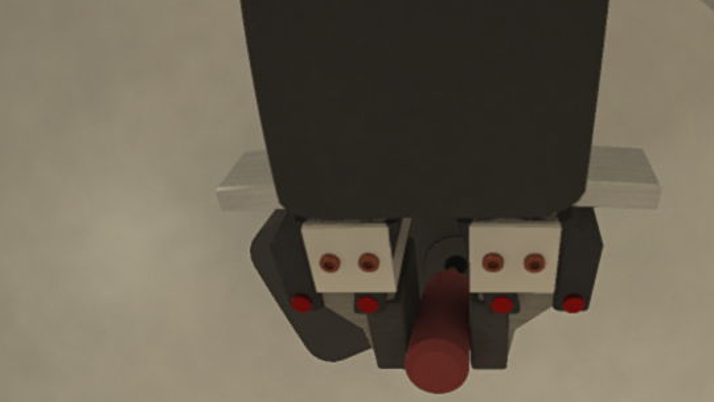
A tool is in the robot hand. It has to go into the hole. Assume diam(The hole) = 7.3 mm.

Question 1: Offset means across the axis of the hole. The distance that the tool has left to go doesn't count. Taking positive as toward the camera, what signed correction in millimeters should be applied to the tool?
-2.3 mm

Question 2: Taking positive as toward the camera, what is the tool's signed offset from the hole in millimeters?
+2.3 mm

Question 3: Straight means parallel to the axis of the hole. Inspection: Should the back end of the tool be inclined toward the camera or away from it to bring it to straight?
The back end should be inclined 4° away from the camera.

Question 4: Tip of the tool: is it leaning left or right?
Right.

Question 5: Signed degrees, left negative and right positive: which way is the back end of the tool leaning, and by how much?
-6°

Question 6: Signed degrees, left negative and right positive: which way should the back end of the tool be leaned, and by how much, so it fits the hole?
+6°

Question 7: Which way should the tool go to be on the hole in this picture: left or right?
right

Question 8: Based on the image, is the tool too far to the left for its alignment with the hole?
Yes

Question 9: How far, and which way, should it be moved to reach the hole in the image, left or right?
0.9 mm right
